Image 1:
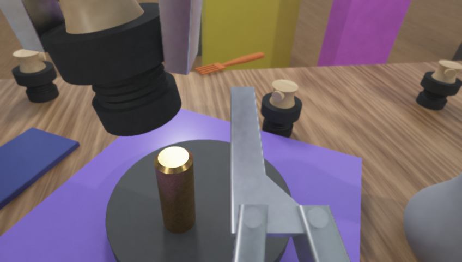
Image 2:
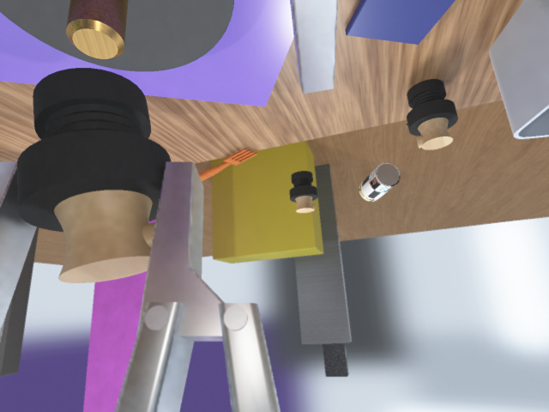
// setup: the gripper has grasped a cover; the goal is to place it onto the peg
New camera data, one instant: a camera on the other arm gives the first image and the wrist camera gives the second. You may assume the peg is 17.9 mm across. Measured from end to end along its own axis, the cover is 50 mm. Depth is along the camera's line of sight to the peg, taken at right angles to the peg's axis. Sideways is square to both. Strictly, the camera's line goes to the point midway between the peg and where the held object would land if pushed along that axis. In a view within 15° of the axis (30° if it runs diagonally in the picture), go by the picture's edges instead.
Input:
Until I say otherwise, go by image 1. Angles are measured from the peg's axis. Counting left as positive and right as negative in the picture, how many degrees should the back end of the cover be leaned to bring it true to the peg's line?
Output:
-11°
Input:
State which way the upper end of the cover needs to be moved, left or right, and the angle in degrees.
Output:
Right, 11 degrees
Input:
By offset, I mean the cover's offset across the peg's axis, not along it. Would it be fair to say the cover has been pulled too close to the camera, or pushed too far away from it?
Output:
pulled
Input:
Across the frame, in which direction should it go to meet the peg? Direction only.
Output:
right
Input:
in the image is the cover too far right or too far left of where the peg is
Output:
too far left
